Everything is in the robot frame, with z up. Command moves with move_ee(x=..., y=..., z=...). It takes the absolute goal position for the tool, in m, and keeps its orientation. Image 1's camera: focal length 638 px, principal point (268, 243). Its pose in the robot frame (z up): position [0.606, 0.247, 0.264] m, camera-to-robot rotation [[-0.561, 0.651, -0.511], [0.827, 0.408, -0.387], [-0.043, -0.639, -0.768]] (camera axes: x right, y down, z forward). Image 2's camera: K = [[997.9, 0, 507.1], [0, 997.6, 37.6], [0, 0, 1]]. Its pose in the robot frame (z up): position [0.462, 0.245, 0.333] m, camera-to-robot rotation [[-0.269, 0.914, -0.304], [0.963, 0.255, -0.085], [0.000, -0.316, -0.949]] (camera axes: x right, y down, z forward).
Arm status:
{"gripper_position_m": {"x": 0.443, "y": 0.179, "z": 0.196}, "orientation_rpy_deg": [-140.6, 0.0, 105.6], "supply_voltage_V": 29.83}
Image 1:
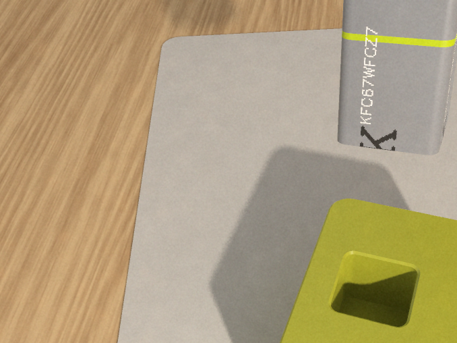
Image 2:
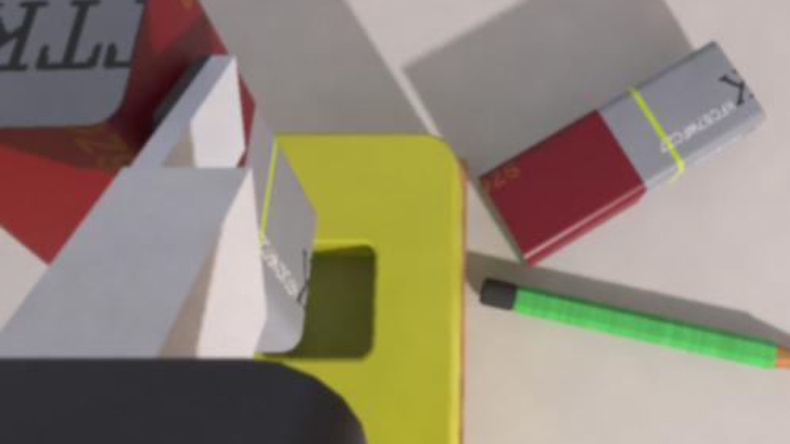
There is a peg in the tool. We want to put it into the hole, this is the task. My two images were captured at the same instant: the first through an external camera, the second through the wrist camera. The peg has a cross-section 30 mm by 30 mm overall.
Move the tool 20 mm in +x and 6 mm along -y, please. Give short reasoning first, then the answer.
Now at {"x": 0.443, "y": 0.179, "z": 0.196}
Move by {"x": 0.020, "y": -0.006, "z": 0.000}
x: 0.443 + 0.020 = 0.463
y: 0.179 - 0.006 = 0.173
z: 0.196 + 0.000 = 0.196
Answer: move_ee(x=0.463, y=0.173, z=0.196)
